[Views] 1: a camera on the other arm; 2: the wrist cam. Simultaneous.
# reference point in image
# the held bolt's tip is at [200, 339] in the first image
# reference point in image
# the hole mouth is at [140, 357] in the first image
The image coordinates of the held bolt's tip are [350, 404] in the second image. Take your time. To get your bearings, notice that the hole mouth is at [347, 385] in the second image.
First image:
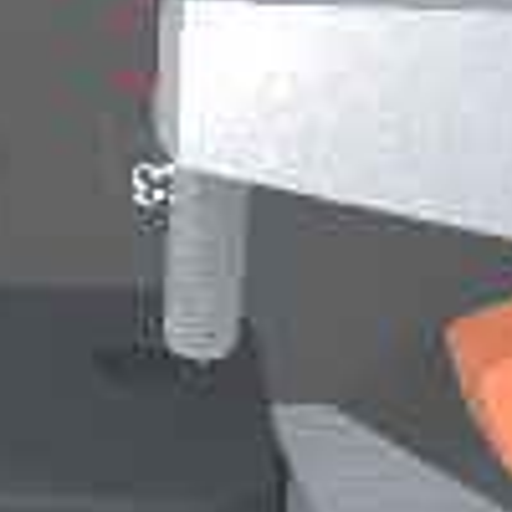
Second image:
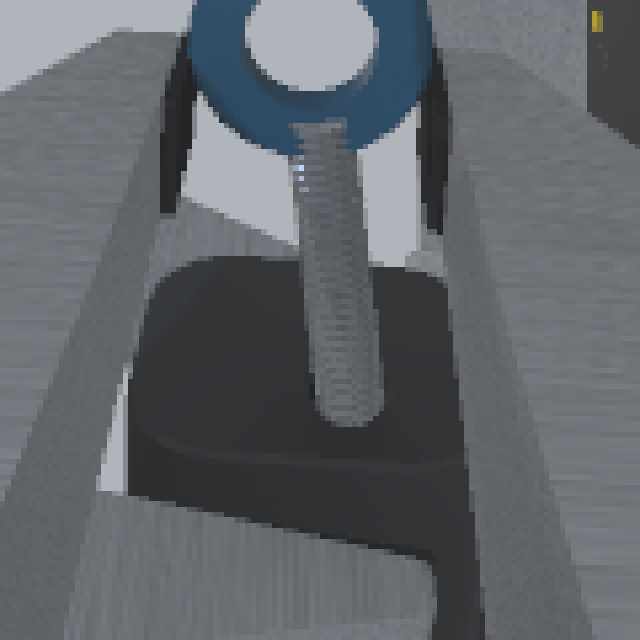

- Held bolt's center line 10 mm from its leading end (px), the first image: [206, 233]
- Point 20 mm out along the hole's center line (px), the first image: [147, 121]
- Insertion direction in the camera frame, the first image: [-0.01, 0.94, 0.35]
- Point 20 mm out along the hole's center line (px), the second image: [361, 185]
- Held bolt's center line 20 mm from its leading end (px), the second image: [327, 195]
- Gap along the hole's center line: 2 mm
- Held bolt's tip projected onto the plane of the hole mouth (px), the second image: [349, 421]
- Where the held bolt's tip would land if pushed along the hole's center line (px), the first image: [199, 358]
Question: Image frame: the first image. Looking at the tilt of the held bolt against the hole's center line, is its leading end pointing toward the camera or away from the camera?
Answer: Away
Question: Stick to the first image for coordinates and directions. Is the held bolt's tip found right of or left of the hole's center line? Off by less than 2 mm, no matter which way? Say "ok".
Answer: Right
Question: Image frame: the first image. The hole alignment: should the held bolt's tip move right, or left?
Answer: Left
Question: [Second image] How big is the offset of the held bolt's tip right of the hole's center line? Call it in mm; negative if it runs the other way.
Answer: 0
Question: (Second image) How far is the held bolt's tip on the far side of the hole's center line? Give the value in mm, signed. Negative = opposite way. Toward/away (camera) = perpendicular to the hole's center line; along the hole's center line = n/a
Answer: -5
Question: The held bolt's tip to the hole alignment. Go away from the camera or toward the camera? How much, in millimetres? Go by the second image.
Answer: Away, 5 mm
